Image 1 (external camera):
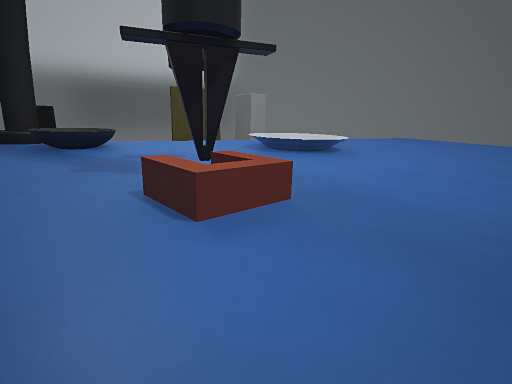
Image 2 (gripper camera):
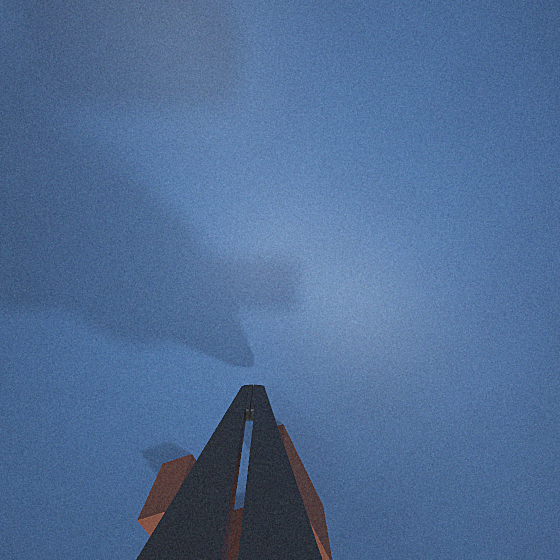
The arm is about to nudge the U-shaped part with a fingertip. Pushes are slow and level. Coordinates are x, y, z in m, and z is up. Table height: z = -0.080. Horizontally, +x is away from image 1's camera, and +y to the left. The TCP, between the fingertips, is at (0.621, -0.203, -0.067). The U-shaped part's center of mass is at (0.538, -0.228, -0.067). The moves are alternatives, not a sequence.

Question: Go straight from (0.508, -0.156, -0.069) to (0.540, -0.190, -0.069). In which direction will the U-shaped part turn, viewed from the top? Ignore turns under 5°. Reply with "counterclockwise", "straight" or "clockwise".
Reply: clockwise

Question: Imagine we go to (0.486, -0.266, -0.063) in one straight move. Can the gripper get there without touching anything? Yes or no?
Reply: No

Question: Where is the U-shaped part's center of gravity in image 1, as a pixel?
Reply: (221, 179)

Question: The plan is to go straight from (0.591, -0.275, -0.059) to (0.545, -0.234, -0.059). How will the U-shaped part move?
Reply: It slides along with almost no turn.

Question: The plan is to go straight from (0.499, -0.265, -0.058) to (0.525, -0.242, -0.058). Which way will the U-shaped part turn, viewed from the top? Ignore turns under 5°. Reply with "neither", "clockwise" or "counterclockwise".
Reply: neither

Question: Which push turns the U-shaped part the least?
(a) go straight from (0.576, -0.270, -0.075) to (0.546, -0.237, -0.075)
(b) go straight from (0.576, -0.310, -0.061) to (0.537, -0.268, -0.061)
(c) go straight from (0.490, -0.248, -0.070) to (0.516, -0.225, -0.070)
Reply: (a)
